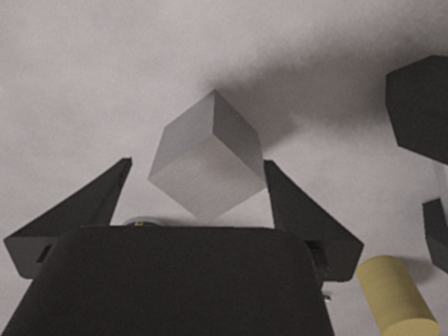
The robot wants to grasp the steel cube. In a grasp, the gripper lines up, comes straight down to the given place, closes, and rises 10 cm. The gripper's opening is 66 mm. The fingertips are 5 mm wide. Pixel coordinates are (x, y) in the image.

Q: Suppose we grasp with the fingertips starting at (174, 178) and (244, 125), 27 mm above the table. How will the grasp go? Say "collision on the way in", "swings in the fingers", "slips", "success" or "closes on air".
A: success
